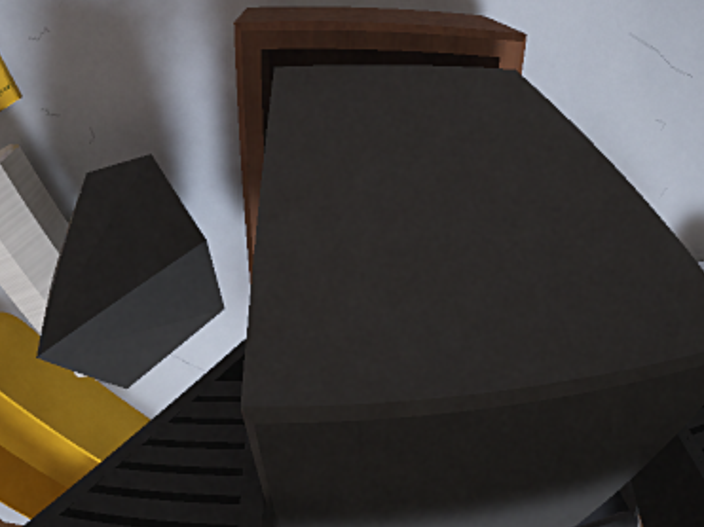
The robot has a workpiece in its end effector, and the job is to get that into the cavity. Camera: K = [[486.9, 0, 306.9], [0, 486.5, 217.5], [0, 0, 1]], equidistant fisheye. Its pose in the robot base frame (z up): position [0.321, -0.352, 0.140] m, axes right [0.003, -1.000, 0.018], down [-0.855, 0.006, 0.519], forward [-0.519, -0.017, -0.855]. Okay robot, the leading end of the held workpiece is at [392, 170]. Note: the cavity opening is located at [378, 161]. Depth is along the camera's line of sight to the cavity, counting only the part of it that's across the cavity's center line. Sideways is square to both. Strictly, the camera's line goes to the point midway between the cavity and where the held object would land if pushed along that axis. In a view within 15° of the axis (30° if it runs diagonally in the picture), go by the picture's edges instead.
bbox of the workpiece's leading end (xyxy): [279, 69, 509, 255]
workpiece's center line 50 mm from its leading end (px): [439, 327]
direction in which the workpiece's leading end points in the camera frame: [-0.02, -0.59, 0.80]
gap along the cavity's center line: 2.6 mm
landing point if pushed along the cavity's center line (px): [390, 165]
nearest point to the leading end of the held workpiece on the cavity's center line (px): [379, 166]
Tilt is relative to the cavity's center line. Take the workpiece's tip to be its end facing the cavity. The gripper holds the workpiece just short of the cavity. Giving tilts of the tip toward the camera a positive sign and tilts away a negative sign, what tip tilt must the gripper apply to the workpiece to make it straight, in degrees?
-5°
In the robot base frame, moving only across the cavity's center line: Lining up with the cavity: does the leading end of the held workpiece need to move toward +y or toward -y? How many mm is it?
+y, 3.2 mm
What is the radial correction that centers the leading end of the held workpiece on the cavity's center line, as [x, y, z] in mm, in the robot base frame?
[1.0, 3.2, 0.0]
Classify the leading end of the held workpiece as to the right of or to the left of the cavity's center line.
right
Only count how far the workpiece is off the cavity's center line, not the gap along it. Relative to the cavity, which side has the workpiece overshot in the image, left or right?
Right
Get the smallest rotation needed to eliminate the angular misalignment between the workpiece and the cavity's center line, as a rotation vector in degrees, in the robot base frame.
[0, 5, 0]
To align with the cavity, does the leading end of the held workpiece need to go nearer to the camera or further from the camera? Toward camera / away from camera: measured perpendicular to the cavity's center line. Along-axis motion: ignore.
nearer
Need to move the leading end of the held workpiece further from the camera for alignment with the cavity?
no
